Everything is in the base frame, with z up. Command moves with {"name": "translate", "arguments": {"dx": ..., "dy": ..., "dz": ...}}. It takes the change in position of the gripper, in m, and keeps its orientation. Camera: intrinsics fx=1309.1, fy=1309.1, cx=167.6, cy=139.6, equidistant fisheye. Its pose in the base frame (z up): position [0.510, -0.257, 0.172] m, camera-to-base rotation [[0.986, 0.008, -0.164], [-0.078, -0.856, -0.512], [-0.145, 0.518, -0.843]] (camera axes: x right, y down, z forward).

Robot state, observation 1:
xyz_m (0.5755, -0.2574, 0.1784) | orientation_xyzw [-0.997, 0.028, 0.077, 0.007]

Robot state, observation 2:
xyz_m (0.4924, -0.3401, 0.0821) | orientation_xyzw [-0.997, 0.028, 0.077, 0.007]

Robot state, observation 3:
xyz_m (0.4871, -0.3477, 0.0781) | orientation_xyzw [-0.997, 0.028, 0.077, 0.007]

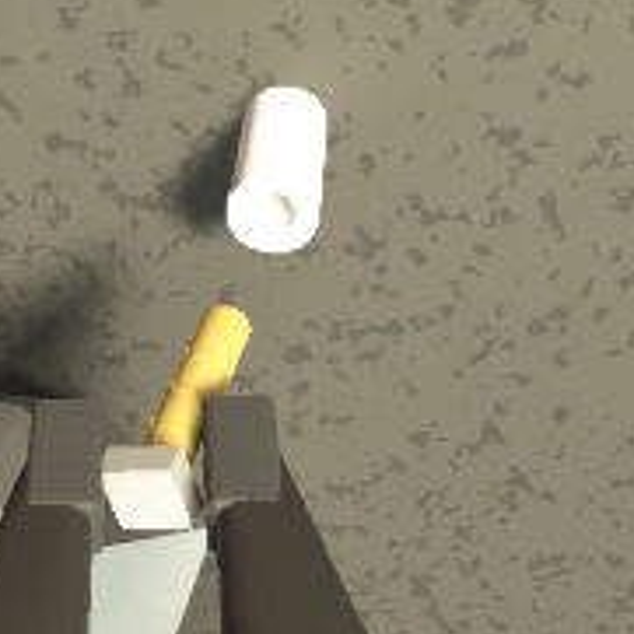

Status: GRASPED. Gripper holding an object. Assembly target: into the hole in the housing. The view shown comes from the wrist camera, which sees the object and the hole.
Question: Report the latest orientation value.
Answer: [-0.997, 0.028, 0.077, 0.007]
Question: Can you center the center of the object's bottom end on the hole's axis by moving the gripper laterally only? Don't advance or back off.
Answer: {"name": "translate", "arguments": {"dx": 0.0033, "dy": -0.0009, "dz": 0.0000}}
